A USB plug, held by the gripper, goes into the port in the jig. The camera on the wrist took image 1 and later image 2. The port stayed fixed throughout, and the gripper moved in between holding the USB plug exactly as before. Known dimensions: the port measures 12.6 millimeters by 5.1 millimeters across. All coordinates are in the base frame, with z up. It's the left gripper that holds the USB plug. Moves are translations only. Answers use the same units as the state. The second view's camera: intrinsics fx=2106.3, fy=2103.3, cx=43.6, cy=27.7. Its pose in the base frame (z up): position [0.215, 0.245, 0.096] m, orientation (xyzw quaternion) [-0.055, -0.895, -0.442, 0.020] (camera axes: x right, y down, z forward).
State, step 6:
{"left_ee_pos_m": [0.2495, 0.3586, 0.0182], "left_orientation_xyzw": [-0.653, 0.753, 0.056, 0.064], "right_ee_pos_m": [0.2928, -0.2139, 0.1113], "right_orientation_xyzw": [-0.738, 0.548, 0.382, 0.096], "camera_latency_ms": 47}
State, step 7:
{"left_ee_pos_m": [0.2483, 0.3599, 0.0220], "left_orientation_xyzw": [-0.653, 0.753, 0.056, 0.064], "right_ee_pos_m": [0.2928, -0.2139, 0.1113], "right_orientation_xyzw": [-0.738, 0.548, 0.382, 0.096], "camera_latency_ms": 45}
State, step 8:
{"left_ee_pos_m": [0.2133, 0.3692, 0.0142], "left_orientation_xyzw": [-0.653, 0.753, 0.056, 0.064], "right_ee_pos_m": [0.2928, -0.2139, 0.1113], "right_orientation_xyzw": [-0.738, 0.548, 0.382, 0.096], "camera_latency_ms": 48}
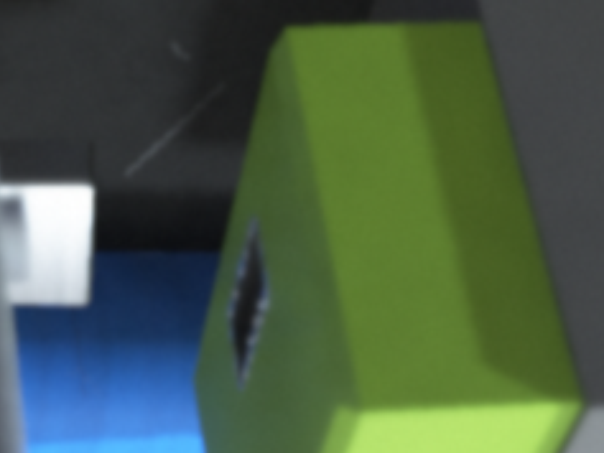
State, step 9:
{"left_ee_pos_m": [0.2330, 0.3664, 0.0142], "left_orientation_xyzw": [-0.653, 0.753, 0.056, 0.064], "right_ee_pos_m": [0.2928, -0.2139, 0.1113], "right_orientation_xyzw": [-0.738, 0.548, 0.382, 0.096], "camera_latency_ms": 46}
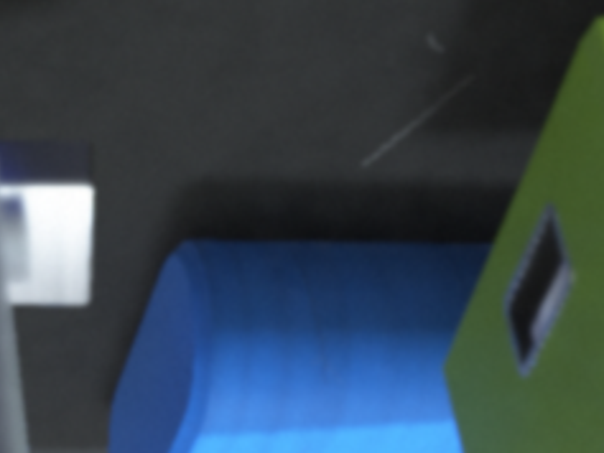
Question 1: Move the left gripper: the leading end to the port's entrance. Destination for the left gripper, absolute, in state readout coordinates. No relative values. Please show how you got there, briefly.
Now at [0.2330, 0.3664, 0.0142]
Move by [-0.0295, 0.0041, 0.0070]
x: 0.2330 - 0.0295 = 0.2035
y: 0.3664 + 0.0041 = 0.3705
z: 0.0142 + 0.0070 = 0.0212
Final answer: [0.2035, 0.3705, 0.0212]
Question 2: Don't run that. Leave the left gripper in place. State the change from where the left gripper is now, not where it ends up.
[0.0000, 0.0000, 0.0000]
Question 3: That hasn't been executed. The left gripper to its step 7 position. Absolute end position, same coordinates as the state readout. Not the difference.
[0.2483, 0.3599, 0.0220]
